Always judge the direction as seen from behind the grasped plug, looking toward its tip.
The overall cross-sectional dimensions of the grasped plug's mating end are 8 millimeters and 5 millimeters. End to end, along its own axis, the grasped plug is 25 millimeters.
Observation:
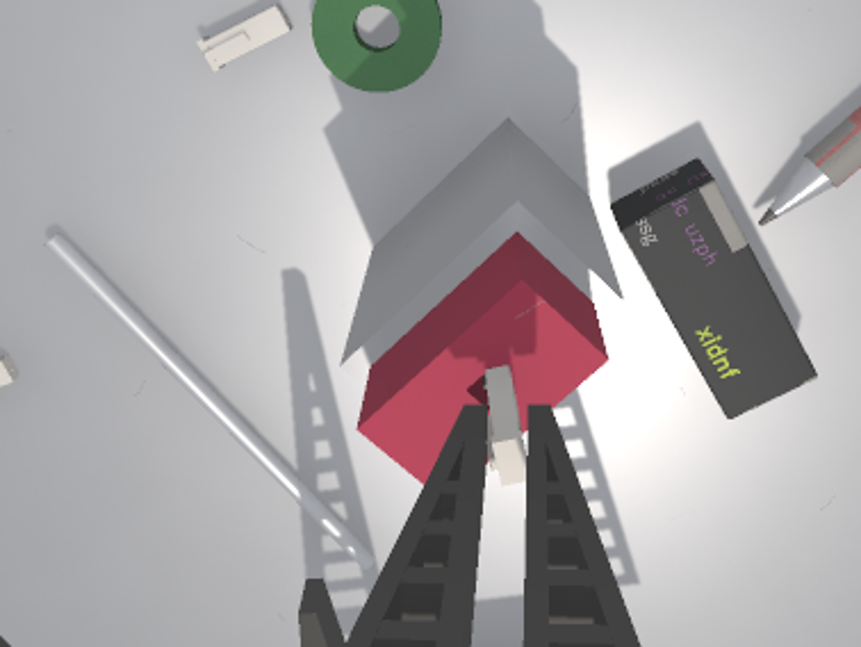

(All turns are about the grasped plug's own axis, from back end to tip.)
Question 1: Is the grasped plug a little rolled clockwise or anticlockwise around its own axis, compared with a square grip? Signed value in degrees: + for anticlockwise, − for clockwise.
+9

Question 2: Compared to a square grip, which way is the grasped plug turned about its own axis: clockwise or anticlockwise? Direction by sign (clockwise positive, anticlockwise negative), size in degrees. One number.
-9

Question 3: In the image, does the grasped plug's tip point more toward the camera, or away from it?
away
